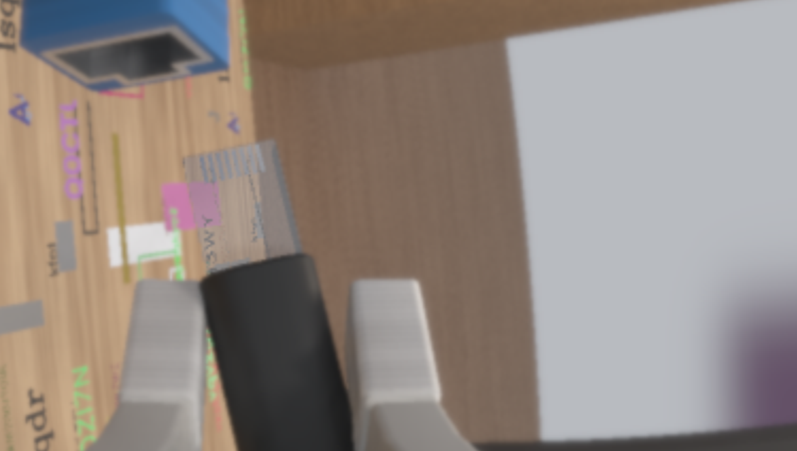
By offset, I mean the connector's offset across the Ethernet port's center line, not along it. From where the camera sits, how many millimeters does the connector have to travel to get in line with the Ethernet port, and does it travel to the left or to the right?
10.7 mm, to the left
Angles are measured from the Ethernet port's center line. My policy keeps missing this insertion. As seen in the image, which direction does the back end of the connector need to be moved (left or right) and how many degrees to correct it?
Left, 10.5 degrees
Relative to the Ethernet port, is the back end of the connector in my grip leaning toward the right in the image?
Yes
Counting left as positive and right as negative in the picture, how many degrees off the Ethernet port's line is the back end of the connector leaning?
-10.5°
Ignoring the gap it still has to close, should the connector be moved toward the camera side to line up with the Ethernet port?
Yes
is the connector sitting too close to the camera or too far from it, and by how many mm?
too far from the camera, 30.2 mm
